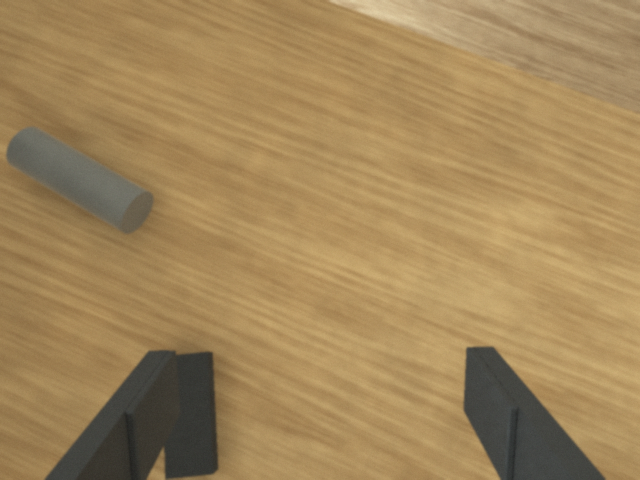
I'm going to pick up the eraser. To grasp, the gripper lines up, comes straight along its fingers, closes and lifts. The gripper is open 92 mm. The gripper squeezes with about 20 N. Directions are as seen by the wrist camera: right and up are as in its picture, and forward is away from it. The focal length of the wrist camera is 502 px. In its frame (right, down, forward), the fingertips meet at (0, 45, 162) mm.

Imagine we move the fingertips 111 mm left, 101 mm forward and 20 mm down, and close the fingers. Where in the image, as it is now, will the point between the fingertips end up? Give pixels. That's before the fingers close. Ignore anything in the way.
(108, 365)

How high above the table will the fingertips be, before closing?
14 mm

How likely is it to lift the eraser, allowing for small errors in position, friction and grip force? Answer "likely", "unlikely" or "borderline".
unlikely

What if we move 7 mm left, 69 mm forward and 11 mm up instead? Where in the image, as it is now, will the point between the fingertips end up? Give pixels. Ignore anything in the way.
(306, 315)

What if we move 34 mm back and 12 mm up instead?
(321, 370)

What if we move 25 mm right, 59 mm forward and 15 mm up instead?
(378, 308)

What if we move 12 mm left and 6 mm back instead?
(282, 385)

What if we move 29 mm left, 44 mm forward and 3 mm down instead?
(251, 356)

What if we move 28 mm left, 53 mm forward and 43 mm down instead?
(255, 445)

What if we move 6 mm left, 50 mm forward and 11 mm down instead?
(307, 372)
